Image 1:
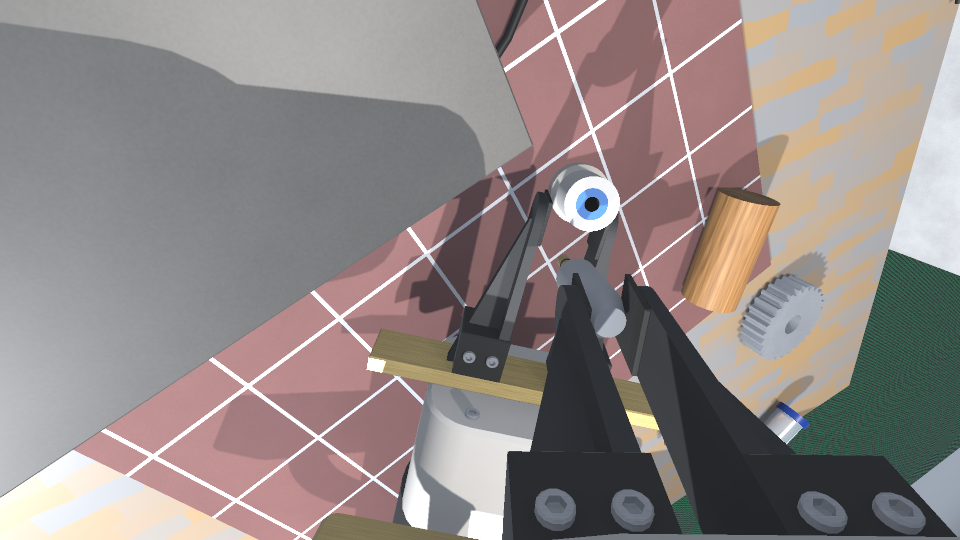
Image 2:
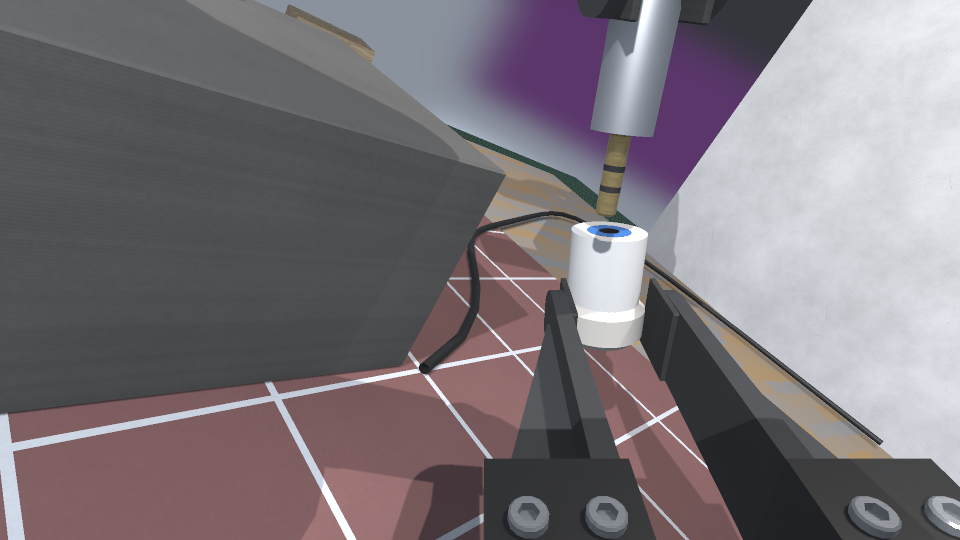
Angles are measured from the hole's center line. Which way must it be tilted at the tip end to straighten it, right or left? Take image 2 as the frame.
right

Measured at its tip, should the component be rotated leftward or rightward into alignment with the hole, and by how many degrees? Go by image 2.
Rightward, 5°

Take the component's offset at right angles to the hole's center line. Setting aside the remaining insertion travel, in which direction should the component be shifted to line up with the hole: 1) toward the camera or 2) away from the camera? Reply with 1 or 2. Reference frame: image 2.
2

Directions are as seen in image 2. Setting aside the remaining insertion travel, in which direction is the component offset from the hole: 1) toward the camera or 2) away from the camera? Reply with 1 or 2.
1

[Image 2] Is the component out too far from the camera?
No

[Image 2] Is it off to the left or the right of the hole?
left
